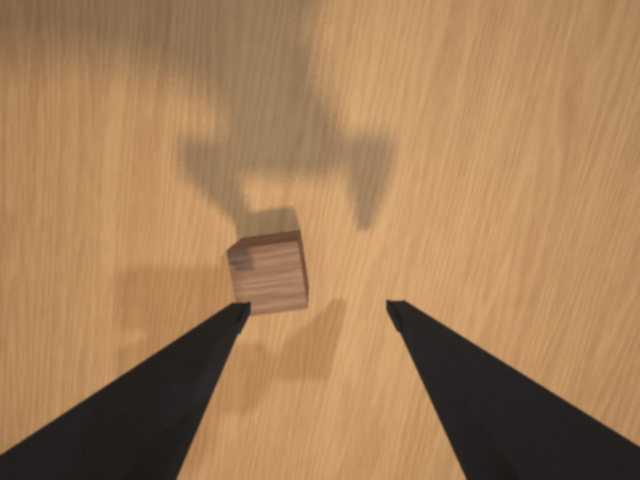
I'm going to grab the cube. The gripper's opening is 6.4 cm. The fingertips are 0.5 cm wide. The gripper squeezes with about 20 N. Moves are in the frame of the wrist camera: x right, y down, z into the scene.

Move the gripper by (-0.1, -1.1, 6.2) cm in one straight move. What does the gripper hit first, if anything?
The cube

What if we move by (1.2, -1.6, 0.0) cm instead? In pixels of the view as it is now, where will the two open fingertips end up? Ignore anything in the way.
(277, 271) and (411, 270)

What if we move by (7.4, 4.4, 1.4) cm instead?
(400, 386) and (524, 384)

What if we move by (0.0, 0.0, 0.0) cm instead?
(250, 306) and (384, 304)

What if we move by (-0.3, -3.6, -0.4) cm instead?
(243, 230) and (382, 228)
